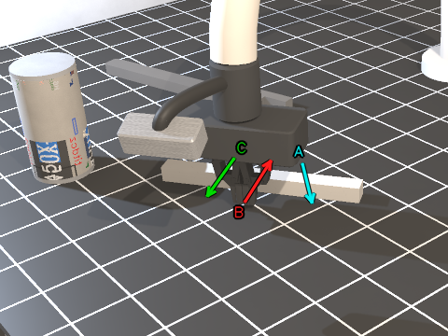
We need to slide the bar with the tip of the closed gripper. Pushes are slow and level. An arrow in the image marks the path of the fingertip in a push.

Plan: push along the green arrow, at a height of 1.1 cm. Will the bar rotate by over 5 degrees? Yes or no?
Yes
